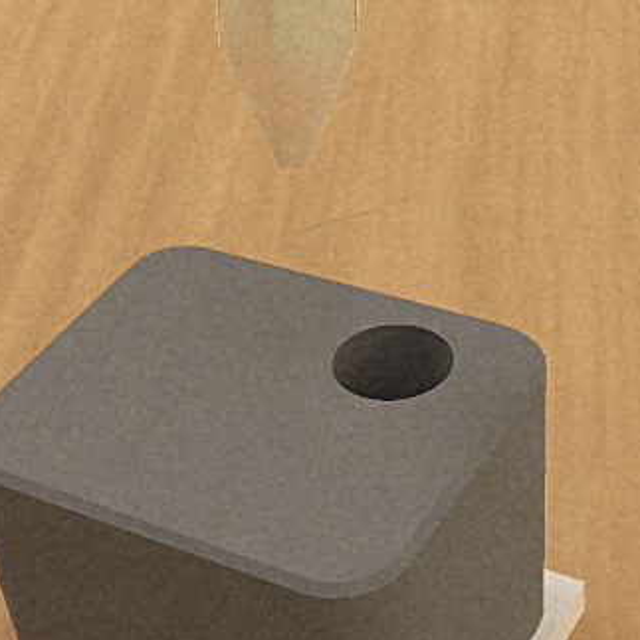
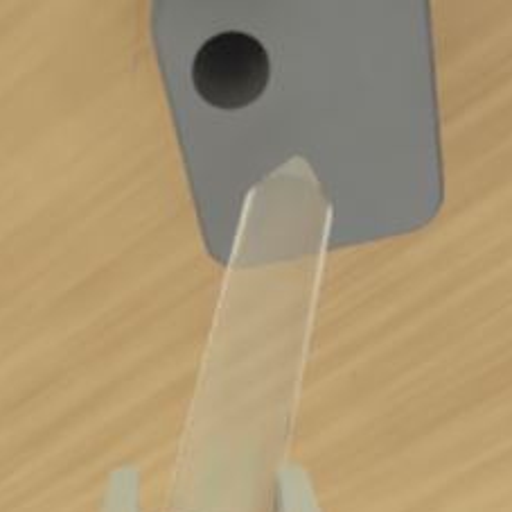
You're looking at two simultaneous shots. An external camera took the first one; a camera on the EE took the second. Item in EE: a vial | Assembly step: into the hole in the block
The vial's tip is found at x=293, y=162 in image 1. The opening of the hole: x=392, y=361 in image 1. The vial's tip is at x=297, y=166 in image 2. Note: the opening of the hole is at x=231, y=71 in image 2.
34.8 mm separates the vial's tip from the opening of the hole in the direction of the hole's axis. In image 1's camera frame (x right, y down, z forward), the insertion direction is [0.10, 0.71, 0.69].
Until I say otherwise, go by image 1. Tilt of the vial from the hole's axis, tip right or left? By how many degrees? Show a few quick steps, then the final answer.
Tip at x=293, y=162
10 mm back along its center line: x=290, y=76
If it were straight, that would be at x=284, y=84
The difference has a component of 5.5 px right
At about 8.98 px/mm, that's 5.5 / 8.98 = 0.6 mm
Its back end leans asin(0.6 / 10) = 3° that way, so its tip points left
Answer: Left, 3 degrees
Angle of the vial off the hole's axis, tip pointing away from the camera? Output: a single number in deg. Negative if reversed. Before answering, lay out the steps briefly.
If it were straight, the vial would be seen about 59° from end-on
It's seen about 72° from end-on
Its back end leans 72 - 59 = 13° farther from the camera, so its tip points closer to the camera
Answer: -13
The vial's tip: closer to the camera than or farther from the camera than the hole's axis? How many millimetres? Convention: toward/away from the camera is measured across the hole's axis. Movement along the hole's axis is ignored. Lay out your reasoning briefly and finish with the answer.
Image 1: tip at x=293, y=162, hole at x=392, y=361
Image 2: tip at x=297, y=166, hole at x=231, y=71
Let g be the gap along the axis, d the offset away from image 1's camera, and s the offset to the right in image 1
s ≈ -9.8 mm
In image 1 it looks 23.7 mm out along the axis: 0.79 g + 0.62 d + 0.02 s = 23.7
In image 2 it looks 10.6 mm across the axis (right is positive): -0.78 d - 0.62 s = 10.6
Solving: g = 34.8 mm, d = -5.8 mm
Answer: Closer, 5.8 mm
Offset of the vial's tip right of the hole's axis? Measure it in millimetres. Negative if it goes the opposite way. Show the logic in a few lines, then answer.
Tip at x=293, y=162, hole at x=392, y=361
Gap along the axis ≈ 34.8 mm
Pushed straight in, it lands at x=320, y=396
Its miss has a component of 74.6 px left
Scale that way ≈ 7.63 px/mm
Offset = 74.6 / 7.63 = 9.8 mm
Answer: -9.8
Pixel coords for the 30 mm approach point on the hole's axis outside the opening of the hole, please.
x=378, y=164
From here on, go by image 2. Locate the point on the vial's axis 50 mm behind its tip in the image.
x=256, y=351
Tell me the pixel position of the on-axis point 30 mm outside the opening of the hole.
x=237, y=140
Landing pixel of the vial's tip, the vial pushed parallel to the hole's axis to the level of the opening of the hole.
x=283, y=83
